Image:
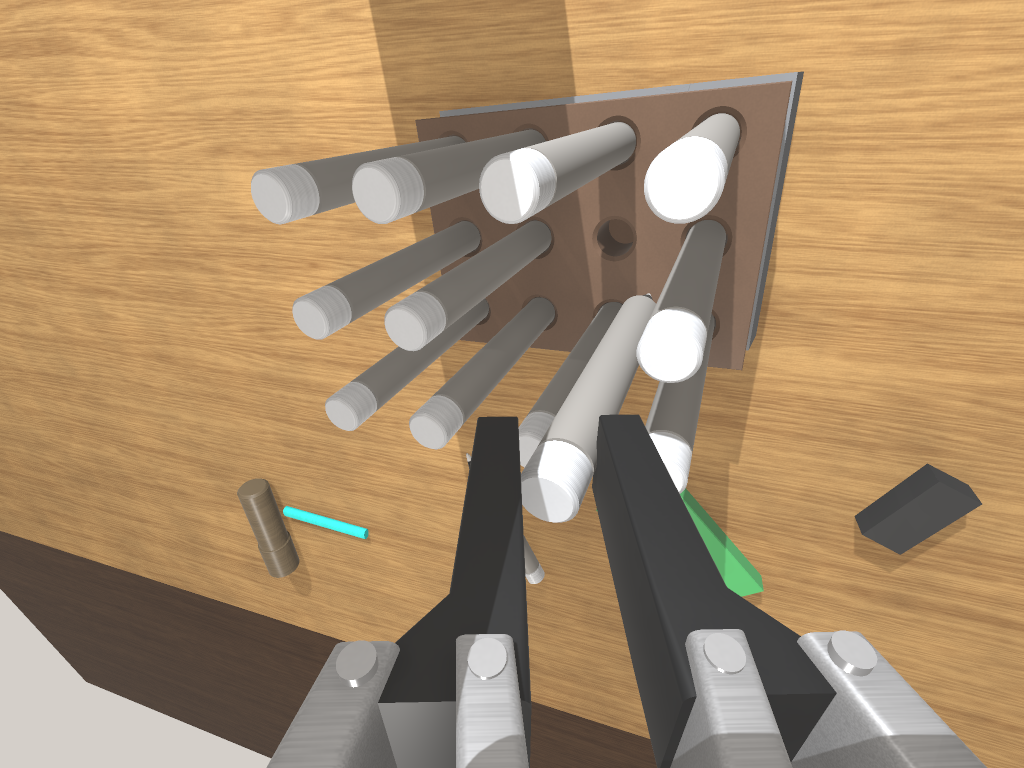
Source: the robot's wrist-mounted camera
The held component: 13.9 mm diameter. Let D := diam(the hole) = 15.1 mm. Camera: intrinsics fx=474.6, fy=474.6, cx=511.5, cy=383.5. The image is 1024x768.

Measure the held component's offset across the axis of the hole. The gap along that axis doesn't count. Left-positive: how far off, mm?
-18.1 mm
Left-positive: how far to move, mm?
18.1 mm
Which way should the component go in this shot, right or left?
It should go left.
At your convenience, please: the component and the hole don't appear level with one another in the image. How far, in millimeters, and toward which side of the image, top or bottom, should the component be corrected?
Toward the top, 18.3 mm
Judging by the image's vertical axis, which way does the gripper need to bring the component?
Up
